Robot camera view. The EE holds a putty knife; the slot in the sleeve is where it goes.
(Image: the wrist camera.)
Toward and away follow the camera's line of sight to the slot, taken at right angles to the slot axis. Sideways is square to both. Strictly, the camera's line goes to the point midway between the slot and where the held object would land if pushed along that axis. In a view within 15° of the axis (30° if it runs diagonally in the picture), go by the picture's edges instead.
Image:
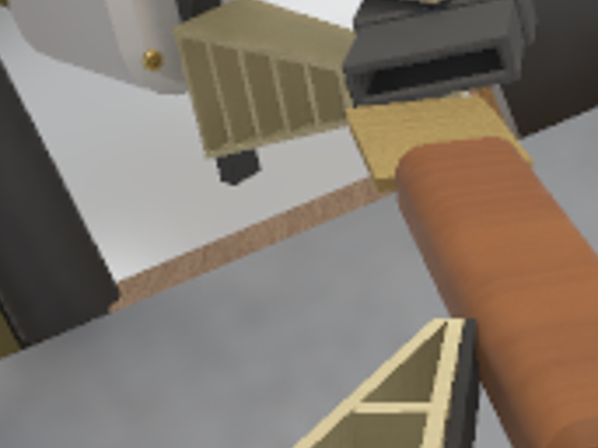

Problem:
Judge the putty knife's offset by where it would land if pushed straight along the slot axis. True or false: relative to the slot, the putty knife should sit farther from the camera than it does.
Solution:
False
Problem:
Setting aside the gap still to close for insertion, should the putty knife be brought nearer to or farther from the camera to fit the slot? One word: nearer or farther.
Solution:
nearer
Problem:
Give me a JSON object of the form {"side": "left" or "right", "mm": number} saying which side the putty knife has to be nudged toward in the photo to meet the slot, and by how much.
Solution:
{"side": "right", "mm": 1.3}
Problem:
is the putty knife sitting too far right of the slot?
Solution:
no
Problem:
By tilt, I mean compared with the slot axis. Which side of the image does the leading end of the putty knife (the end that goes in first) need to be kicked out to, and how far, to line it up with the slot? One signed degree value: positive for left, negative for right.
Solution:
-15.1°
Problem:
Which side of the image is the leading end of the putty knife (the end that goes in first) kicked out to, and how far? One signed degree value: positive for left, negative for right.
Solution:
15.1°
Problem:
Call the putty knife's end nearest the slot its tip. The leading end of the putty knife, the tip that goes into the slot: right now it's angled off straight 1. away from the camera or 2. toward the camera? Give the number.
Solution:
1
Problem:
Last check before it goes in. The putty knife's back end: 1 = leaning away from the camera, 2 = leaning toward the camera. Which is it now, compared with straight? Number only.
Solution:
2
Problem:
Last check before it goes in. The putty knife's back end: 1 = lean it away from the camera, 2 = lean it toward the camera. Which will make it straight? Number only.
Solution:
1
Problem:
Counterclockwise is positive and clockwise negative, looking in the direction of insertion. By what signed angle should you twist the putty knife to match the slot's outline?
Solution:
+11.6°
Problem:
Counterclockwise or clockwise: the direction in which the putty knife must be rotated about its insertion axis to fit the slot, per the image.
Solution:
counterclockwise
